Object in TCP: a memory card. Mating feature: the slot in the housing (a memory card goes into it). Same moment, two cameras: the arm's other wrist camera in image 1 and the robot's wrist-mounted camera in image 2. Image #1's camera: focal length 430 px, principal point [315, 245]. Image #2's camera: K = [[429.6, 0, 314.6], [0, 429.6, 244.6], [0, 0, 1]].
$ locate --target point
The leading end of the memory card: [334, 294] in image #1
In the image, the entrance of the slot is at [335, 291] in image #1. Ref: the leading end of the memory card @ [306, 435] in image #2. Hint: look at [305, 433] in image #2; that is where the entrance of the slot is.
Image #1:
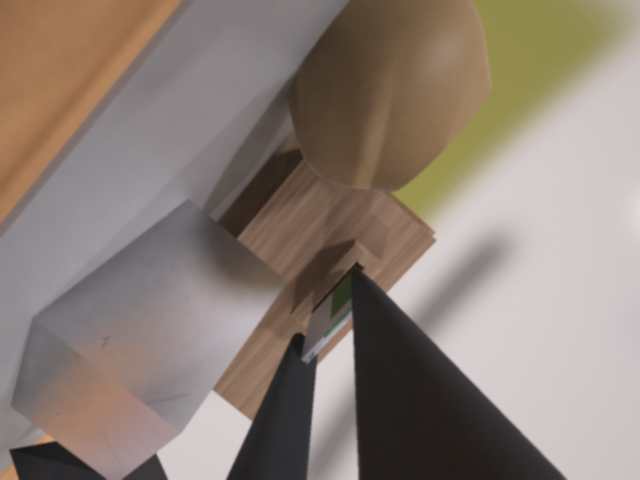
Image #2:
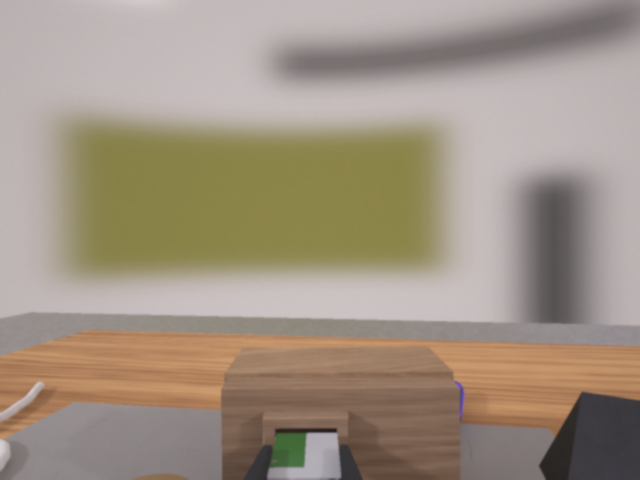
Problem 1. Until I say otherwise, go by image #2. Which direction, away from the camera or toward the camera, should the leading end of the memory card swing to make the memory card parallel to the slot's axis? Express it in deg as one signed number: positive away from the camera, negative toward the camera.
0

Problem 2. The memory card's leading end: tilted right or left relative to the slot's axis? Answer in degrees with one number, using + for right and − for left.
0

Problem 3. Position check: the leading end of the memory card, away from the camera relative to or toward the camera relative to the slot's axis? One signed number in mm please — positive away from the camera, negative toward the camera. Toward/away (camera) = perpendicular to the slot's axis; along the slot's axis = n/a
-0.1
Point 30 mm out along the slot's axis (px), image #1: [334, 324]
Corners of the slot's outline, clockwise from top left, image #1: [356, 261], [363, 267], [315, 319], [308, 313]
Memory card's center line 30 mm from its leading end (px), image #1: [332, 328]
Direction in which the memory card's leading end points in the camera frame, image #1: [0.06, -0.21, 0.98]
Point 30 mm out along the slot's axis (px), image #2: [302, 474]
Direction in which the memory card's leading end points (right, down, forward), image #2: [0.01, -0.01, 1.00]
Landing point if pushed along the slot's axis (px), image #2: [307, 433]
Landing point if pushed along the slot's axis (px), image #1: [334, 292]
